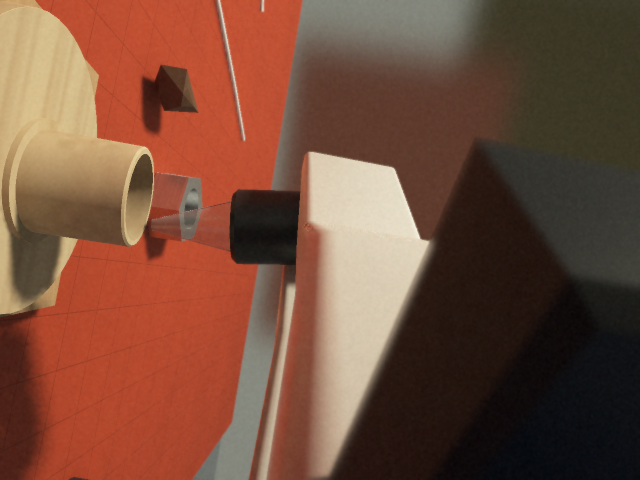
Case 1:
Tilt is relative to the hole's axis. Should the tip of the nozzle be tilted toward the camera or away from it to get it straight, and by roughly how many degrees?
Toward the camera, 2°
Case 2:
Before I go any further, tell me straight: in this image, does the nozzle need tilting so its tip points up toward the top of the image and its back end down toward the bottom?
Yes
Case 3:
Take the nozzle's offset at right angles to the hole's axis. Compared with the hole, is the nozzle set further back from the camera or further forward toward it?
Further back
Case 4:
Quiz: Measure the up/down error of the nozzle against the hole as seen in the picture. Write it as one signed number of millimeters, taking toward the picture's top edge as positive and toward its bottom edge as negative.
-5.3 mm
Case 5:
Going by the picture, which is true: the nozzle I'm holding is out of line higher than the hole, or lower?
lower
